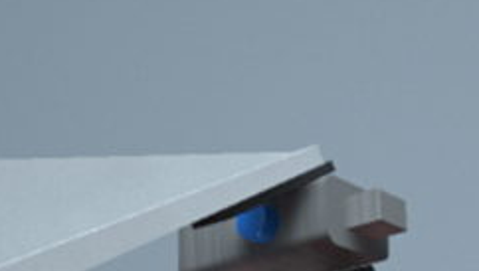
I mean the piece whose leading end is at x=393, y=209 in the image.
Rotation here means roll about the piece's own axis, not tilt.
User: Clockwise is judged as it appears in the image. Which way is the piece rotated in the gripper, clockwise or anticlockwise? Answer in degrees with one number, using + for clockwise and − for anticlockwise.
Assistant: 32

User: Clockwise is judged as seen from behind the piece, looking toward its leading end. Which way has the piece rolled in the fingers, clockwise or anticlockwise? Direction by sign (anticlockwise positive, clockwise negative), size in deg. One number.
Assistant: 32

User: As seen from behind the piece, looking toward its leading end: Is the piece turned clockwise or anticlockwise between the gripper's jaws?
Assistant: Anticlockwise

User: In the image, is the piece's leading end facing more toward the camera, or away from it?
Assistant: Toward
